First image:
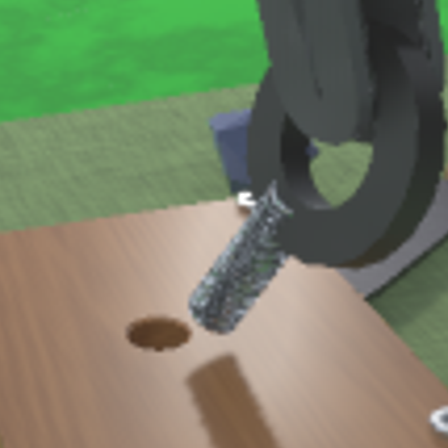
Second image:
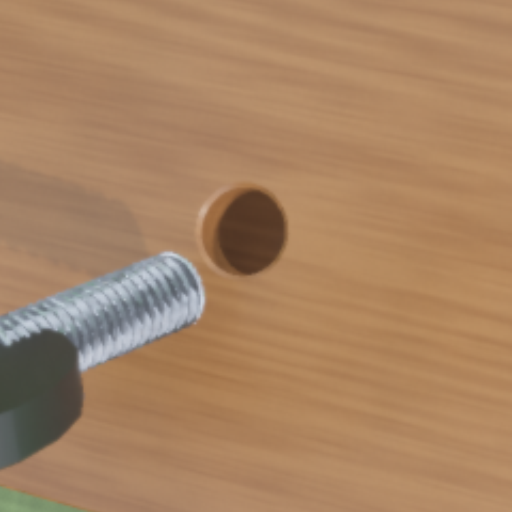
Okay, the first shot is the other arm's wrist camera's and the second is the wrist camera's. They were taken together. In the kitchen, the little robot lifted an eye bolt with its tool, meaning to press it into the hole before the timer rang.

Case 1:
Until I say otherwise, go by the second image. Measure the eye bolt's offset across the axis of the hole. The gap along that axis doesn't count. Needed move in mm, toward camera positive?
6.0 mm

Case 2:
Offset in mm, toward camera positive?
-6.0 mm

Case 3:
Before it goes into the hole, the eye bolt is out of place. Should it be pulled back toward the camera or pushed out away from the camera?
Pulled back

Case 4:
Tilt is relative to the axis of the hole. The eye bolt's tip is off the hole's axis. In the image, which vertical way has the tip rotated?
Up

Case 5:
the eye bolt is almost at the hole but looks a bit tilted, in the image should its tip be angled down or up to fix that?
its tip should be angled down.

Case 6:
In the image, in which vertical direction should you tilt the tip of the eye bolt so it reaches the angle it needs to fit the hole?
Down

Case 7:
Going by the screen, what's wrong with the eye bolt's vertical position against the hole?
It's low

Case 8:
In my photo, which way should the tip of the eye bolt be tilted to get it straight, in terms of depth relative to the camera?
Away from the camera
